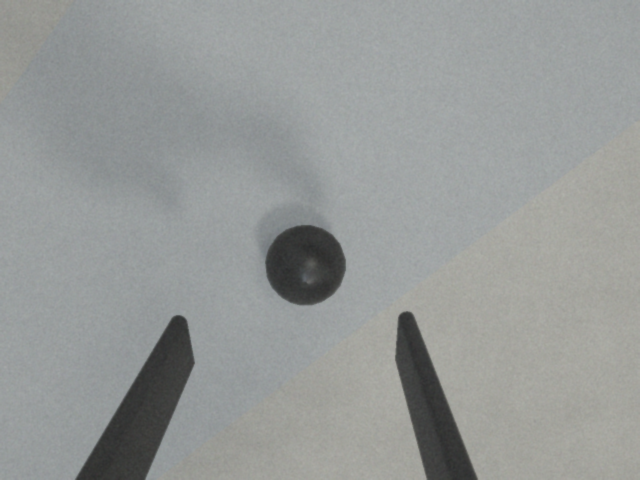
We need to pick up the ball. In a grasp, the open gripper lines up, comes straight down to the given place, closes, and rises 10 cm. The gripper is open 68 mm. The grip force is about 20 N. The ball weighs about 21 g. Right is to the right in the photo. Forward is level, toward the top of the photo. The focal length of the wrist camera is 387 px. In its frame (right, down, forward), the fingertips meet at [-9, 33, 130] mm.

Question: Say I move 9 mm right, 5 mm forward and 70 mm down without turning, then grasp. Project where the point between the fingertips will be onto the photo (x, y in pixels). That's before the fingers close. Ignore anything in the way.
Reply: [319, 240]

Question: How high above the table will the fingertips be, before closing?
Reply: 20 mm

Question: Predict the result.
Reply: It's held firmly, and lifts cleanly.

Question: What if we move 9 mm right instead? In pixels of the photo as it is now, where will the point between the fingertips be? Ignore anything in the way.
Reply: [319, 338]

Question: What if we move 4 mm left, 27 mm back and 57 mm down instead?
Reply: [294, 310]
